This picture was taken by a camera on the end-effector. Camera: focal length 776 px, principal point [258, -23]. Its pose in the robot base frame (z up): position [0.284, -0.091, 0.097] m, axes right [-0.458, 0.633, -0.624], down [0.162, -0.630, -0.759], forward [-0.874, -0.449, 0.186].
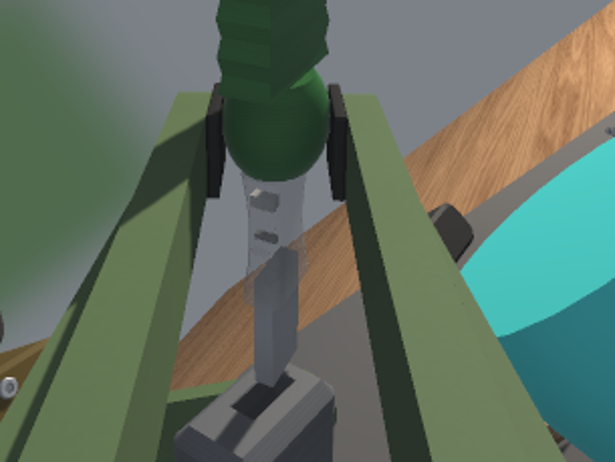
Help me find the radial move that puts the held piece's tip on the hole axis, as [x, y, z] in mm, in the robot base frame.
[4.5, -0.1, 0.1]

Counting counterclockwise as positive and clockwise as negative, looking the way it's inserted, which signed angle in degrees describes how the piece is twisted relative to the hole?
10.2°

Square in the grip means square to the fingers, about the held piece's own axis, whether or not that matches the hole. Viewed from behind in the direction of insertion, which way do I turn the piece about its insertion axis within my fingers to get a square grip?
Anticlockwise

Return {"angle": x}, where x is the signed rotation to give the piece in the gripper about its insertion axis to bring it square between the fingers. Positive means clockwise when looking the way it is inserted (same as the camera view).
{"angle": -25.6}

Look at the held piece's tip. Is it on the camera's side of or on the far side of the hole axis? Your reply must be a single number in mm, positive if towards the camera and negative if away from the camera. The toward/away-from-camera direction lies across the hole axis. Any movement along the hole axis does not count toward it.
-4.0

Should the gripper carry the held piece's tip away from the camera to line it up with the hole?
No

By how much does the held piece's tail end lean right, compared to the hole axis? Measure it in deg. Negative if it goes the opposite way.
-0.6

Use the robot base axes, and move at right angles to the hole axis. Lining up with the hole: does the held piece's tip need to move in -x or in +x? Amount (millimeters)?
+x, 4.5 mm

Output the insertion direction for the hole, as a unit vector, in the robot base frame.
[0.00, -0.71, -0.71]

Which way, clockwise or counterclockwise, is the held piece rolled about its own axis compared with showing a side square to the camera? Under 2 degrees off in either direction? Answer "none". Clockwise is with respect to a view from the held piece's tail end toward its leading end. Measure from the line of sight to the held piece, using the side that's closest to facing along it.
Clockwise

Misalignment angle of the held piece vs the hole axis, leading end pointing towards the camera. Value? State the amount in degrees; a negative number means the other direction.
-5.7

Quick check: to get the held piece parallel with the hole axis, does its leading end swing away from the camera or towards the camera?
Towards

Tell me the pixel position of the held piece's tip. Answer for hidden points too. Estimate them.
[276, 364]

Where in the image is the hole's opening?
[263, 392]

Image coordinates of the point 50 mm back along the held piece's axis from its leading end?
[276, 81]

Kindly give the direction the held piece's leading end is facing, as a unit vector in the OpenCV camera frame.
[0.01, 0.96, 0.28]

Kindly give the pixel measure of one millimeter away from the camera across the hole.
4.5

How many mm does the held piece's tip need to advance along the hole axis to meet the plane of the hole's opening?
2.0 mm

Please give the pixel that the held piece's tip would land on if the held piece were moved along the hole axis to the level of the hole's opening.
[276, 375]
